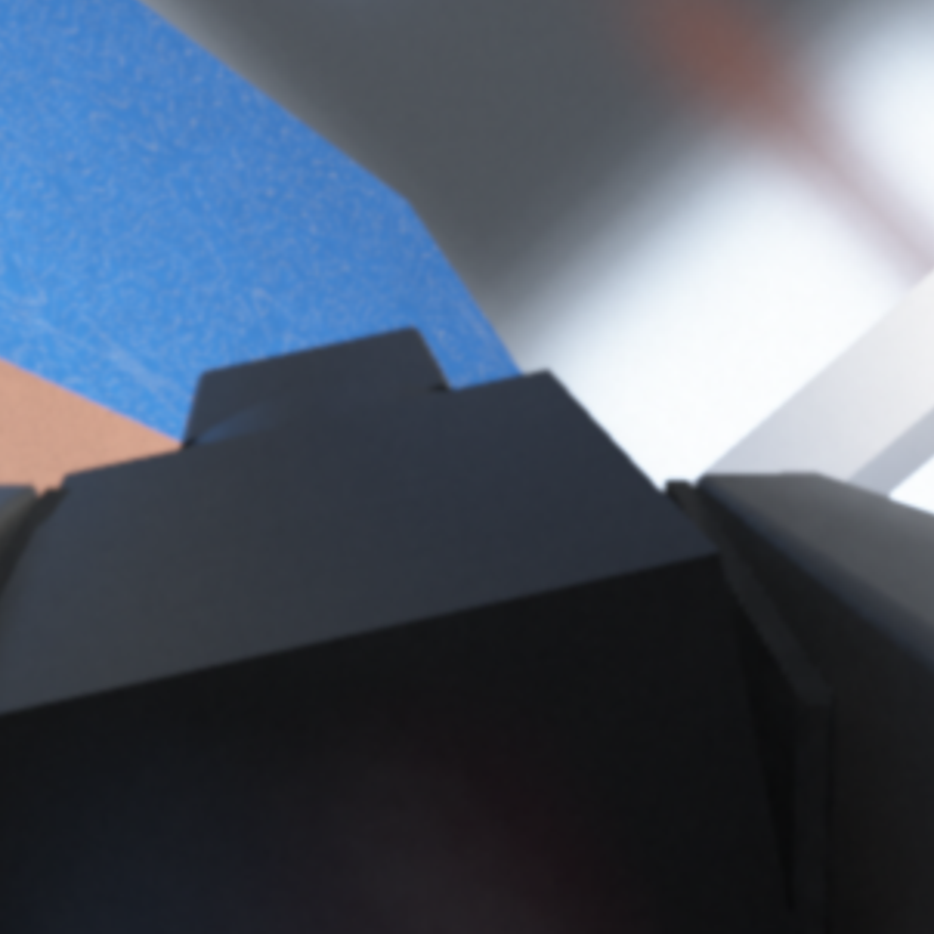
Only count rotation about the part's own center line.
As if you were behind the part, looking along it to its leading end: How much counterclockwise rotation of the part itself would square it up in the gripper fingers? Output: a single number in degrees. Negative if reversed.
-11

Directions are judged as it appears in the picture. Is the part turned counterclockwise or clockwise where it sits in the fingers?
counterclockwise

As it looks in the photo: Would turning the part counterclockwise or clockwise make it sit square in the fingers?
clockwise

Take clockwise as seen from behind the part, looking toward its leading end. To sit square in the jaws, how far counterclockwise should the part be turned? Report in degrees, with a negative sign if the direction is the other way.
-11
